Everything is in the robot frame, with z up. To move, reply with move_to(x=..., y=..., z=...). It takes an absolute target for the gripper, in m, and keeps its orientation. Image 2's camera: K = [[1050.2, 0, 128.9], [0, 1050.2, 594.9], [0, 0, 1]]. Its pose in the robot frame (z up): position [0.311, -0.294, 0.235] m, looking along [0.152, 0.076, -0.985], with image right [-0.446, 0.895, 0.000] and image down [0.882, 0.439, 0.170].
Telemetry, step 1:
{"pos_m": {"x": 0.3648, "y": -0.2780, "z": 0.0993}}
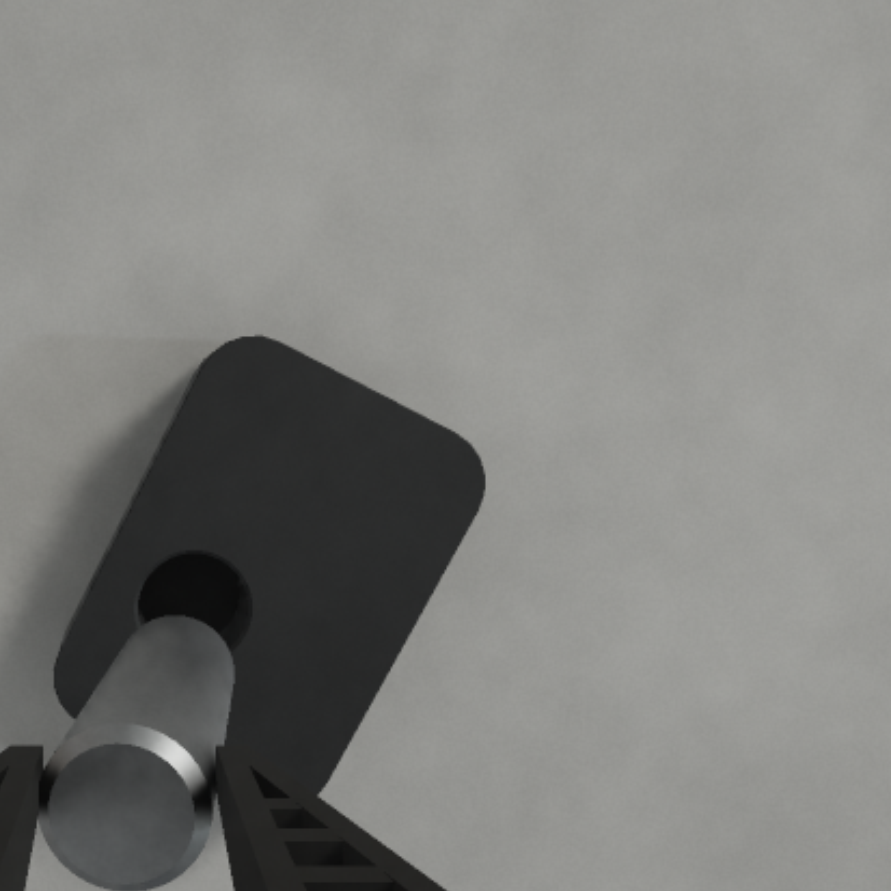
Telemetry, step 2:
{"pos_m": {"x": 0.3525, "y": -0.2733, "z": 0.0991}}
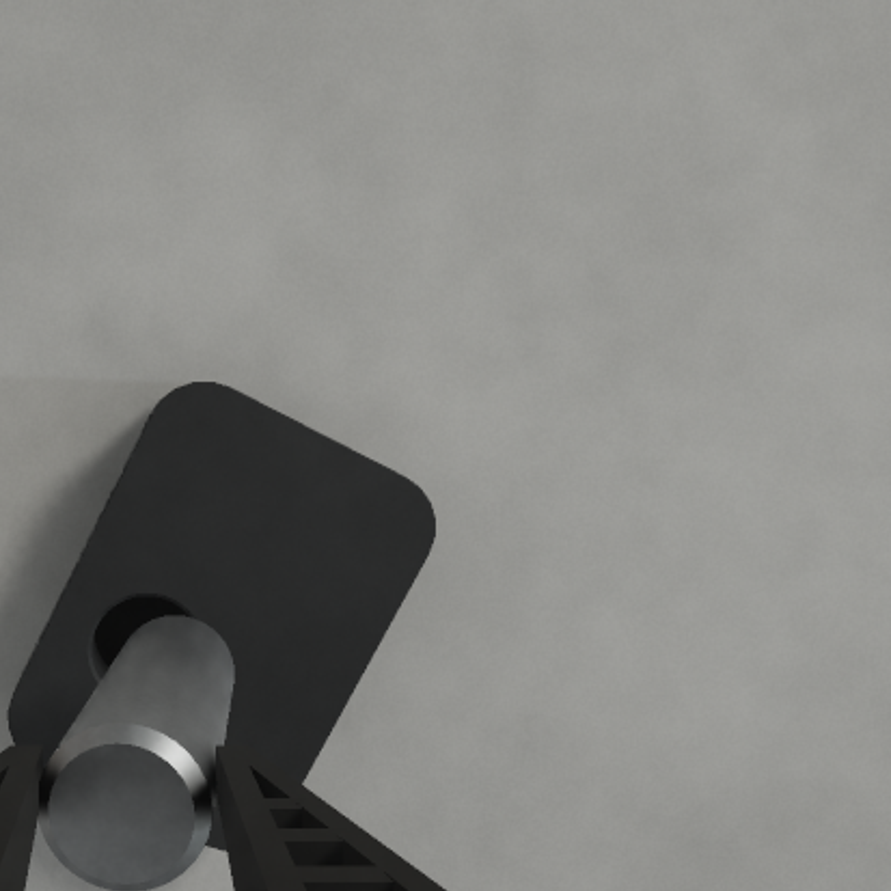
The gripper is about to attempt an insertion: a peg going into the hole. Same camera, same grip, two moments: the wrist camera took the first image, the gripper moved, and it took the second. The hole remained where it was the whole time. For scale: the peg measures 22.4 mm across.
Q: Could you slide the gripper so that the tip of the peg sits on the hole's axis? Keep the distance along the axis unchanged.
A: move_to(x=0.3549, y=-0.2784, z=0.0991)
